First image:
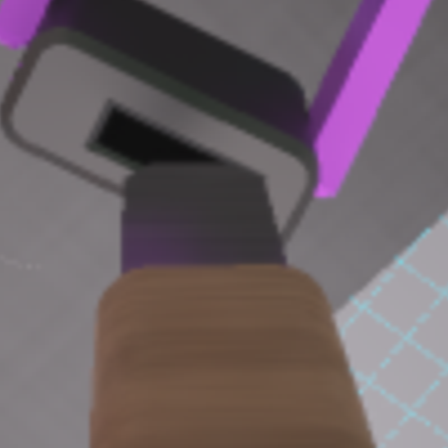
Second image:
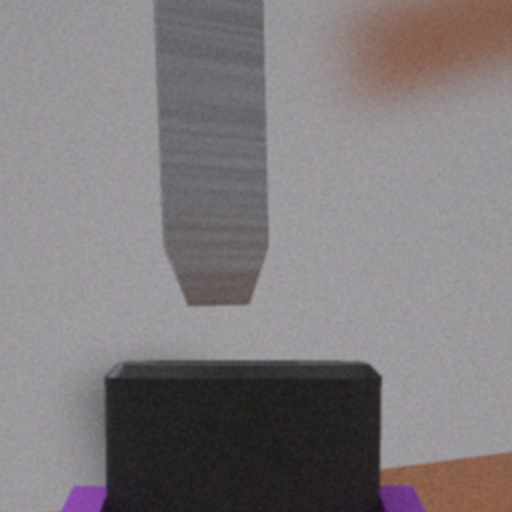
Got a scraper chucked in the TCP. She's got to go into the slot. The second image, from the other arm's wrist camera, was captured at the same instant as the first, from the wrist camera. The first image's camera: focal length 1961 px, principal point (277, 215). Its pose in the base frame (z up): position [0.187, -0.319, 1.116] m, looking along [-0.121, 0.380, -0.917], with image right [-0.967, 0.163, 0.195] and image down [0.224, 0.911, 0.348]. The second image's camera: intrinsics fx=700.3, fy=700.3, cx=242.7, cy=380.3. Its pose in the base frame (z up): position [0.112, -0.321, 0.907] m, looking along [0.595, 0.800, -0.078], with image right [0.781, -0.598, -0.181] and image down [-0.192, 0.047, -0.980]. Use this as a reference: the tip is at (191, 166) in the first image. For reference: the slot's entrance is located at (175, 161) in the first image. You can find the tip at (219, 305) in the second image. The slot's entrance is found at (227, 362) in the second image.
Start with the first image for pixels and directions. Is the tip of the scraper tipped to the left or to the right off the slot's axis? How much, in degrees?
2 deg left
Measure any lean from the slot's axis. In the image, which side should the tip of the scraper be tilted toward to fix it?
Right
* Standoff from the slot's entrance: 7.8 mm
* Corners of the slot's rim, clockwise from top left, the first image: (111, 108), (256, 179), (237, 214), (93, 144)
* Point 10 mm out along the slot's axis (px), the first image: (173, 184)
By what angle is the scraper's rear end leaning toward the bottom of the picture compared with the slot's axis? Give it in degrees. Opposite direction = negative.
-1
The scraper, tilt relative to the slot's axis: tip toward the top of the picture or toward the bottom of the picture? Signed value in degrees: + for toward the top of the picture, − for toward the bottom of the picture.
-1
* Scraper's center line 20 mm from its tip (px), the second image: (214, 155)
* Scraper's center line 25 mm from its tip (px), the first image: (198, 225)
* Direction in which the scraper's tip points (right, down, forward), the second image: [0.03, 0.99, 0.11]
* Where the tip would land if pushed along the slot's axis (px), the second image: (219, 362)
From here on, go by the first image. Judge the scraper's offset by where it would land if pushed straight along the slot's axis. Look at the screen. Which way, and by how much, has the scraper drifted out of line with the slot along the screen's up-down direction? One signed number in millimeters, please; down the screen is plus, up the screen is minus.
-1.5 mm
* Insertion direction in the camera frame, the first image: [-0.03, -0.28, 0.96]
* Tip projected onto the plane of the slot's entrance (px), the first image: (191, 149)
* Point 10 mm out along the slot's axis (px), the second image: (227, 290)
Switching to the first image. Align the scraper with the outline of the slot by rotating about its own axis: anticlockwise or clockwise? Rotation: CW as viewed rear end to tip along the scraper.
Clockwise
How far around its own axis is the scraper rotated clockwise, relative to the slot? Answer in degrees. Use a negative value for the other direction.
-27
